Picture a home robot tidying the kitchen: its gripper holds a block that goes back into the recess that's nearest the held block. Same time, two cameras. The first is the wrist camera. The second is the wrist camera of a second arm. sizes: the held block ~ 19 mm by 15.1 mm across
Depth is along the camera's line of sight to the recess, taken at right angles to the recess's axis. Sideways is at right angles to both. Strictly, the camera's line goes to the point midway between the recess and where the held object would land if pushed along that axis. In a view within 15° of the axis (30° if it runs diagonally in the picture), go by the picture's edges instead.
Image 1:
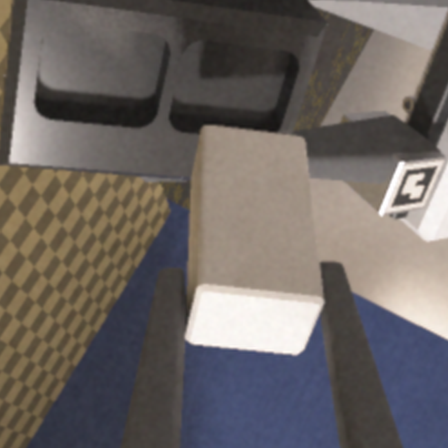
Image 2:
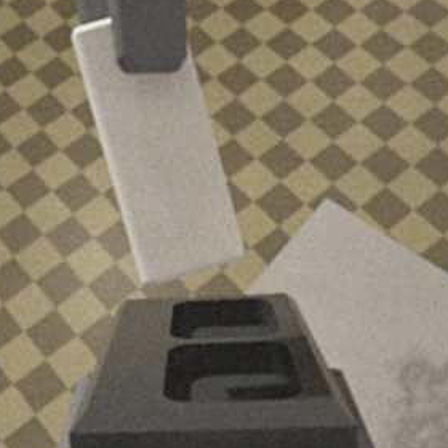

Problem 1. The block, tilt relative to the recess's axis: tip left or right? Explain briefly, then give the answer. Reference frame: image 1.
Tip at (246, 158)
30 mm back along its center line: (251, 289)
If it were straight, that would be at (294, 262)
The difference has a component of 51.1 px left
At about 6.41 px/mm, that's 51.1 / 6.41 = 8.0 mm
Its rear end leans asin(8.0 / 30) = 15° that way, so its tip points right
Answer: right
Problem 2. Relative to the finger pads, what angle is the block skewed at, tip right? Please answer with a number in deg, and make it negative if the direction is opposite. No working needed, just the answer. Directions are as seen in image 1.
1
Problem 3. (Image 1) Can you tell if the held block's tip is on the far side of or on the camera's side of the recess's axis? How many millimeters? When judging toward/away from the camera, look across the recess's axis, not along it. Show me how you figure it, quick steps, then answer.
Image 1: tip at (246, 158), recess at (234, 92)
Image 2: tip at (191, 269), recess at (229, 368)
Let g be the gap along the axis, d the offset away from image 1's camera, and s the offset to the right in image 1
s ≈ -3.2 mm
In image 1 it looks 11.9 mm out along the axis: 0.52 g + 0.86 d + 0.02 s = 11.9
In image 2 it looks 15.1 mm out along the axis: 0.93 g - 0.23 d - 0.3 s = 15.1
Solving: g = 16.2 mm, d = 4.1 mm
Answer: 4.1 mm to the far side
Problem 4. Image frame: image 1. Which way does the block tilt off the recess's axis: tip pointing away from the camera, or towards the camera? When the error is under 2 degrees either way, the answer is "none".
towards
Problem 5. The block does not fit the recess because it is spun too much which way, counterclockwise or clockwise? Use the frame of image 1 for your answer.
counterclockwise
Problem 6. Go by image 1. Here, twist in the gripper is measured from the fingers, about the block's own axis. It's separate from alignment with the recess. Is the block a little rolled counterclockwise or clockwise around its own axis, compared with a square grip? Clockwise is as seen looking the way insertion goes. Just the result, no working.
clockwise
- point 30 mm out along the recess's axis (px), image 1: (275, 175)
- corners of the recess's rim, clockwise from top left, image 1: (186, 38), (304, 53), (276, 141), (165, 131)
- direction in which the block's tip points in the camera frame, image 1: [0.03, -0.69, 0.73]
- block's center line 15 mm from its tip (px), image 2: (165, 174)
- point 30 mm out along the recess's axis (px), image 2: (223, 177)
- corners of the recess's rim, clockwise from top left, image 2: (168, 344), (285, 340), (307, 398), (161, 403)
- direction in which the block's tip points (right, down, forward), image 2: [0.27, 0.96, 0.08]
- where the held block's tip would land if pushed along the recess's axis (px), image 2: (196, 369)
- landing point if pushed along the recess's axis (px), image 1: (227, 115)
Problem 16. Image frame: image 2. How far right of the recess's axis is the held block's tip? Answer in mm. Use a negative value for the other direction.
-5.2
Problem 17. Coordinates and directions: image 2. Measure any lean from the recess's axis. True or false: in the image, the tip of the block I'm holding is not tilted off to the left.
True
